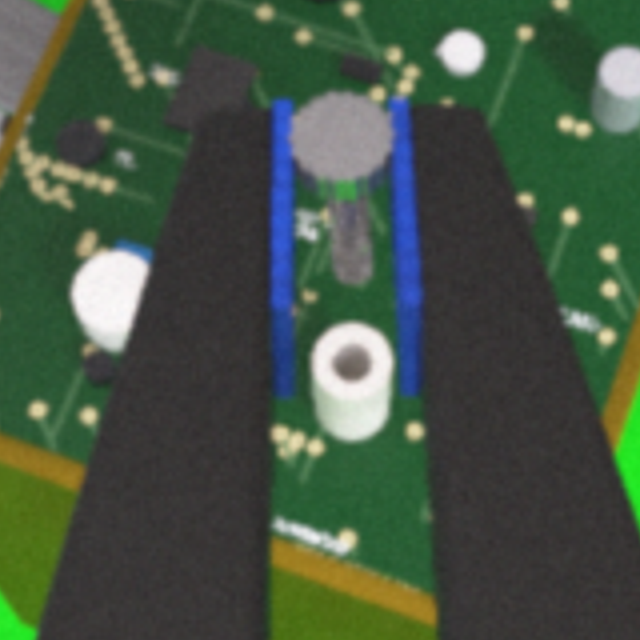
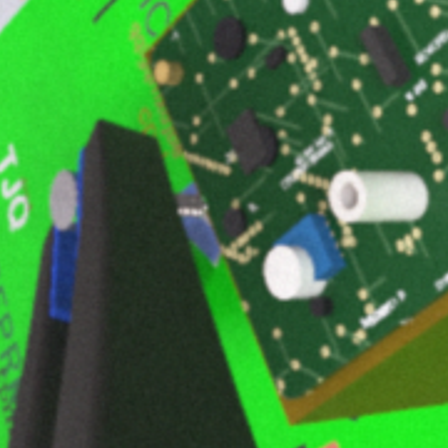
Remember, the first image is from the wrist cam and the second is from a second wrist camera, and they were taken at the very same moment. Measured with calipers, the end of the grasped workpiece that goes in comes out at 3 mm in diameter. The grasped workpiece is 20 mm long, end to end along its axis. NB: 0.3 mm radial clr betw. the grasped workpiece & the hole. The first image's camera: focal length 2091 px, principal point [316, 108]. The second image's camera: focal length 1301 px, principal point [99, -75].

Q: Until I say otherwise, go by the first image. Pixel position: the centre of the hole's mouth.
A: [352, 361]
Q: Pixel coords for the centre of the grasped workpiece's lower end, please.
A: [353, 269]
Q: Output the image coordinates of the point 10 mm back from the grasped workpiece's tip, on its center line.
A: [347, 205]
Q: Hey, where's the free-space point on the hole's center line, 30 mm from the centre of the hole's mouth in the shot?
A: [353, 238]
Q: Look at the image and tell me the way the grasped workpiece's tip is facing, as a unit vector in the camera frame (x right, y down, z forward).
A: [0.06, 0.52, 0.85]
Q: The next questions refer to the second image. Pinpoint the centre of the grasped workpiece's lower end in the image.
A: [199, 205]
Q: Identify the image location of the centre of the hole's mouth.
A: [347, 196]
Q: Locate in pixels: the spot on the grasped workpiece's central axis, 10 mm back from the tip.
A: [132, 202]
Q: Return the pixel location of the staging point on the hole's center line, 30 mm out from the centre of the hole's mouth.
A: [183, 196]
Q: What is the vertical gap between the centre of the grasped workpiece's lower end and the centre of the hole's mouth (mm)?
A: 29
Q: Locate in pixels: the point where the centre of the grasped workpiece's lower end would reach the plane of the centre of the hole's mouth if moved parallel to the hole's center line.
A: [355, 205]
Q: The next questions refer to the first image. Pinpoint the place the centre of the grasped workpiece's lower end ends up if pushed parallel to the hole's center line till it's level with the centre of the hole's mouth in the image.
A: [352, 382]
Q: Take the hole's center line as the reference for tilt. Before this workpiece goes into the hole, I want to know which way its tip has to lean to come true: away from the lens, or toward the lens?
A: Away from the lens
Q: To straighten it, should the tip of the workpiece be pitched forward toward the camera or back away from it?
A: The tip should be pitched back away from the camera.
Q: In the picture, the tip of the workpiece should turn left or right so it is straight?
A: left
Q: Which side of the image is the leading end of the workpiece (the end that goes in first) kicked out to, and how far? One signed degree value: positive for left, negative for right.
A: -3°
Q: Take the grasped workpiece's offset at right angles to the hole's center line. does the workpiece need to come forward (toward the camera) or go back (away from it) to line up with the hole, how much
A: back, 2 mm
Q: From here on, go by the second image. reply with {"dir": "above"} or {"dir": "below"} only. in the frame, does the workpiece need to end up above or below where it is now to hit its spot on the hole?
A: {"dir": "above"}
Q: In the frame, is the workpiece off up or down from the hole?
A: down
